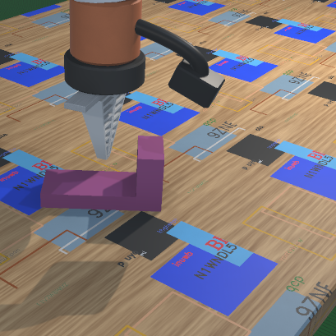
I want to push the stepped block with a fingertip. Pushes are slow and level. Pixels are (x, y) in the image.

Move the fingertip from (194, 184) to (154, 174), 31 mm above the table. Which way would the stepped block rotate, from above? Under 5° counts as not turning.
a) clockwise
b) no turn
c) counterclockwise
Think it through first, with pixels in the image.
In the image, it goes mostly left.
The center of mass is at (119, 181). Projected to the push's height, it's at (119, 169).
The push's line passes through the center of mass.
Pushing left, through the center of mass, slides it with almost no turn.
Answer: b
